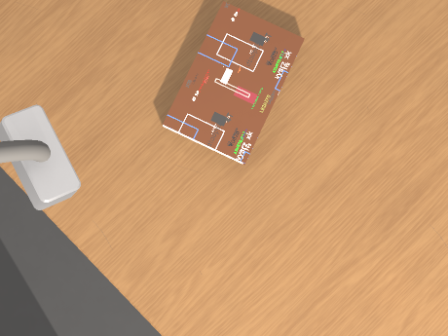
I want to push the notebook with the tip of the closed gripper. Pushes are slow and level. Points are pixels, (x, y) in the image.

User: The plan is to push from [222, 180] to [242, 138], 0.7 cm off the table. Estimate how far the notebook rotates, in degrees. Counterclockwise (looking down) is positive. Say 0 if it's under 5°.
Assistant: 8
